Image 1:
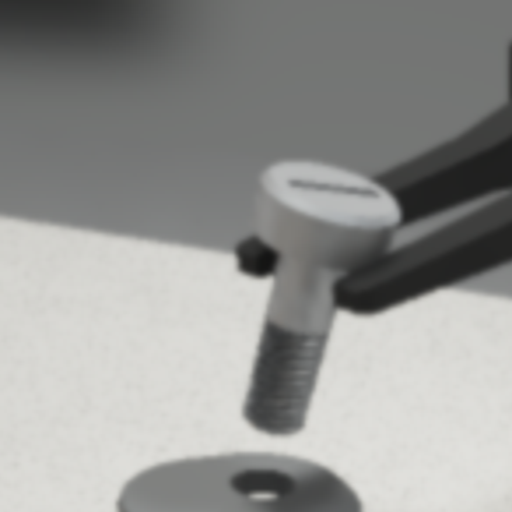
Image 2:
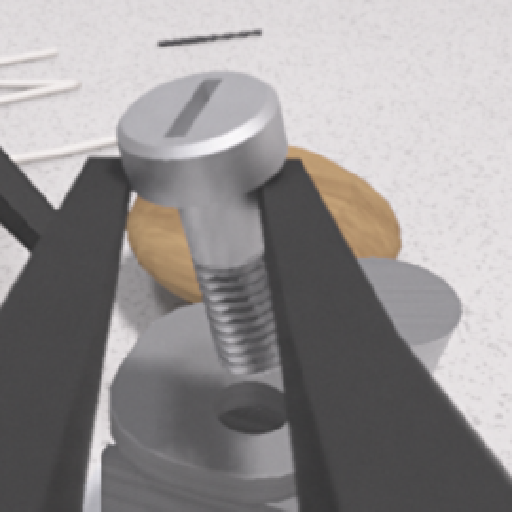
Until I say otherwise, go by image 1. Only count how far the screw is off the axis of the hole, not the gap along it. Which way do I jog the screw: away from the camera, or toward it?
toward
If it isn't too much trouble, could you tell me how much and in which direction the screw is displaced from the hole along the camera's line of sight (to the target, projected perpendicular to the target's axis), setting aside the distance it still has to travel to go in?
1.2 mm away from the camera
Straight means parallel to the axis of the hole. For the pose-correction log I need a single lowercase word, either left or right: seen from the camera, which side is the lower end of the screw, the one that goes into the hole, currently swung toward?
left
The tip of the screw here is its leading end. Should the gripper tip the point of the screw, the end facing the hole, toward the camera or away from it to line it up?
Toward the camera
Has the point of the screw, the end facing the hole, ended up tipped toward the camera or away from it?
Away from it
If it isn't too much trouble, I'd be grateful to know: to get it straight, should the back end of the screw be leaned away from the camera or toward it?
Away
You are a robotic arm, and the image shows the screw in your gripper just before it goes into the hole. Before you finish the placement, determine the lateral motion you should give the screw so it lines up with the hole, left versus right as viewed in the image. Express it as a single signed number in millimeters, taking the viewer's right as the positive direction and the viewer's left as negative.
-1.2 mm
